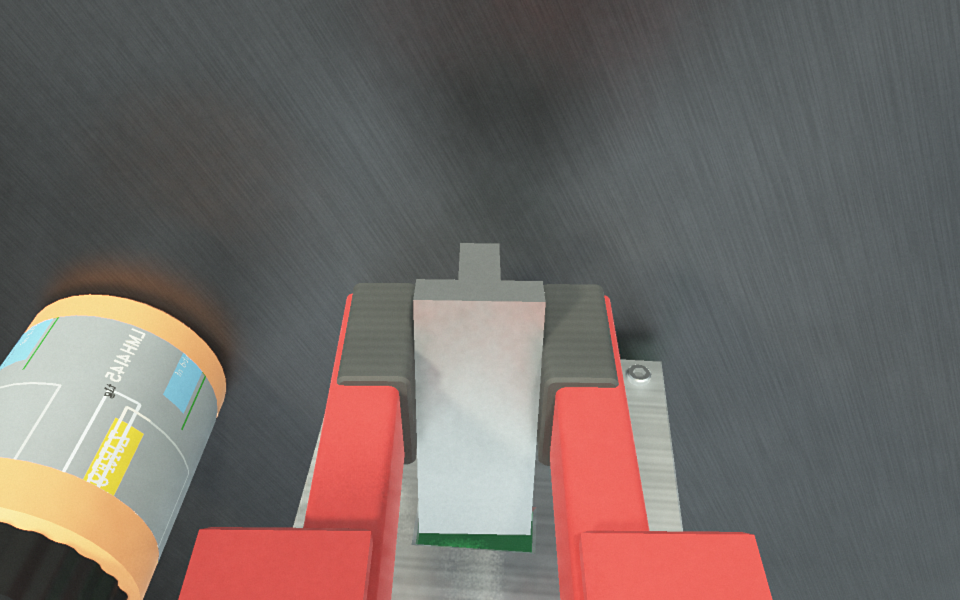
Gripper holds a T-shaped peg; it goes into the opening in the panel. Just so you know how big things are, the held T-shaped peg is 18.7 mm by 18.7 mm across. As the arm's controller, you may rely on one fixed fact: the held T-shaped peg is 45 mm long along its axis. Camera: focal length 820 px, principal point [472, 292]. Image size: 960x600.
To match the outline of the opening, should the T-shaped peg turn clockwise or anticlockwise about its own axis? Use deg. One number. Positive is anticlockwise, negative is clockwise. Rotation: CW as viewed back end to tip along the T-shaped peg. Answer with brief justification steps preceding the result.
Across its tip, its midline runs from [422, 493] to [527, 495]
Matched to the opening, that would run from [423, 491] to [527, 498]
So it's rolled about 4° anticlockwise
=> -4
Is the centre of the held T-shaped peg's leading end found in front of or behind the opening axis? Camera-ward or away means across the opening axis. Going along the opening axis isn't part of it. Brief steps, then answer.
Tip at [475, 494], opening at [477, 496]
Gap along the axis ≈ 8.0 mm
Pushed straight in, it lands at [475, 520]
Its miss has a component of 23.2 px toward the viewer
Scale that way ≈ 4.58 px/mm
Offset = 23.2 / 4.58 = 5.1 mm
=> In front
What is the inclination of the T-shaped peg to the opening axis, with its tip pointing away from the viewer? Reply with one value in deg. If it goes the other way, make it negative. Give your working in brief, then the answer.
If it were straight, the T-shaped peg would be seen about 35° from end-on
It's seen about 47° from end-on
Its back end leans 47 - 35 = 12° away from the viewer, so its tip points toward the viewer
=> -12
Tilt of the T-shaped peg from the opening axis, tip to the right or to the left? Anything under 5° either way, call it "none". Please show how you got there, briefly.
Tip at [475, 494]
30 mm back along its center line: [477, 354]
If it were straight, that would be at [475, 380]
The difference has a component of 2.5 px to the right
At about 6.35 px/mm, that's 2.5 / 6.35 = 0.4 mm
Its back end leans asin(0.4 / 30) = 1° that way, so its tip points to the left
=> none
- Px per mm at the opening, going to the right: 5.3
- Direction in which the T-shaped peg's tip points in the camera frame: [-0.01, 0.87, 0.49]
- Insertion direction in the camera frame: [0.00, 0.75, 0.66]
